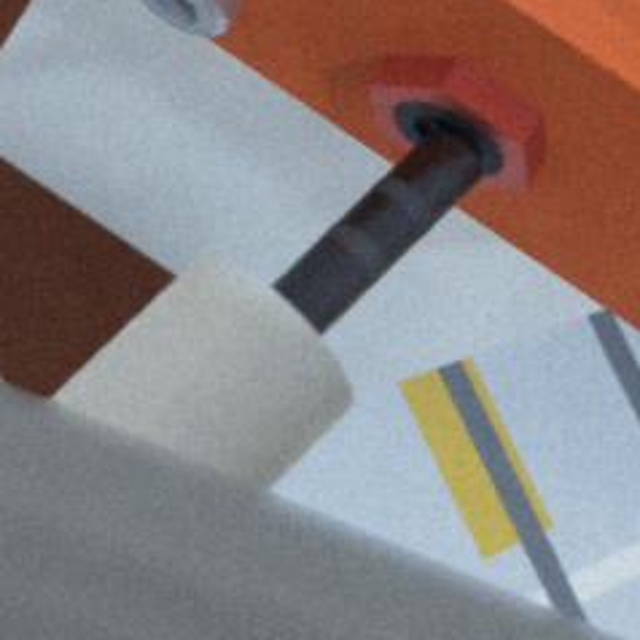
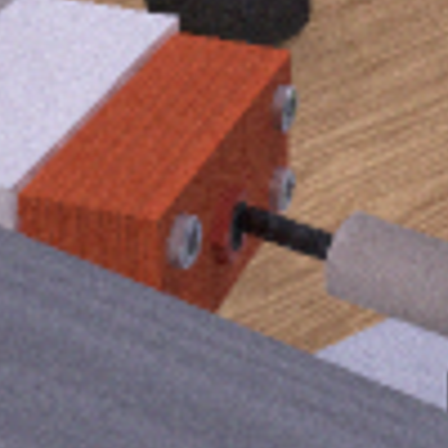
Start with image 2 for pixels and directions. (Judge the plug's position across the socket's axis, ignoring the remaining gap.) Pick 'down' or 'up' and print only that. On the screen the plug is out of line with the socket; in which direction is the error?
up
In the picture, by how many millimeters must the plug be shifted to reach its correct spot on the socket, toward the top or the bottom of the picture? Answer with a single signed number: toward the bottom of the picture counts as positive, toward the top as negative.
+1.1 mm
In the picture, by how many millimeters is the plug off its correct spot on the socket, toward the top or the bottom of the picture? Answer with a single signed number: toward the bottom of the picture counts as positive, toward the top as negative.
-1.1 mm
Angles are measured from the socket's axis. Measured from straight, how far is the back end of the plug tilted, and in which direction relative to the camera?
11°, toward the camera
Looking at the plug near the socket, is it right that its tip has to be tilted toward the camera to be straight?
Yes
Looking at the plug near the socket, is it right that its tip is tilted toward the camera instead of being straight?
No
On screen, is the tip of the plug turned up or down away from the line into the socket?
up
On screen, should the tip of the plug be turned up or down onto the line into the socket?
down
